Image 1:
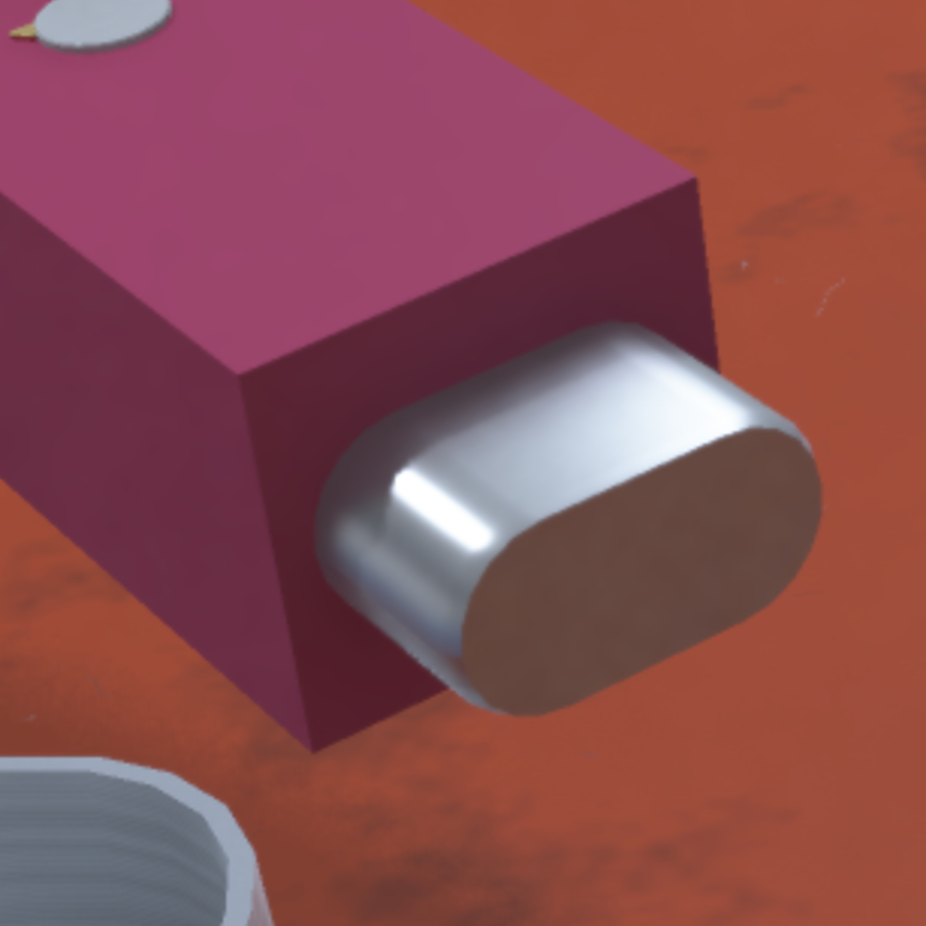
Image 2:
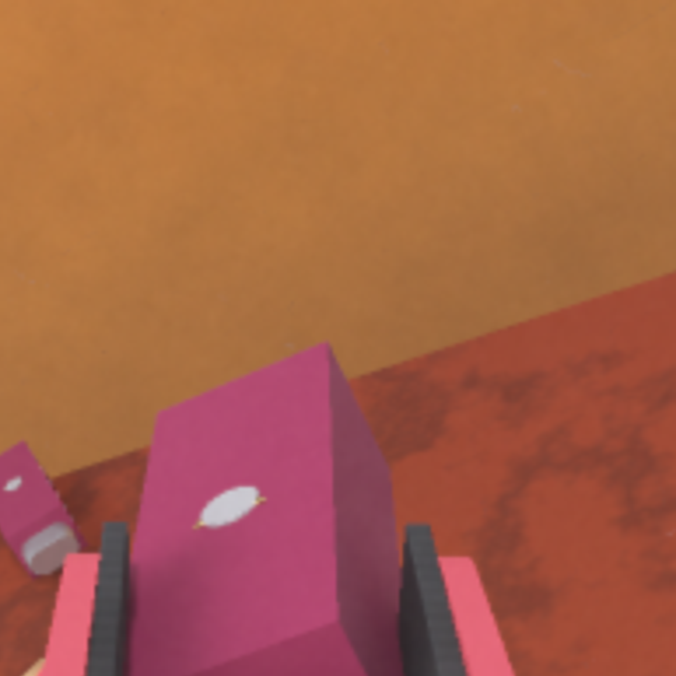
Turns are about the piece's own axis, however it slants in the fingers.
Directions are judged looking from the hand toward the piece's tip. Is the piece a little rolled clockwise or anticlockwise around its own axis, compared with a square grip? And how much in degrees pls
Anticlockwise, 26.3°
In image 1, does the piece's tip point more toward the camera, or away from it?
Toward
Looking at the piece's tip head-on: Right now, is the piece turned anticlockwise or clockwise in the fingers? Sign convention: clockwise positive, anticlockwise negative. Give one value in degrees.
26.3
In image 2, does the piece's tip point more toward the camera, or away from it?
Away
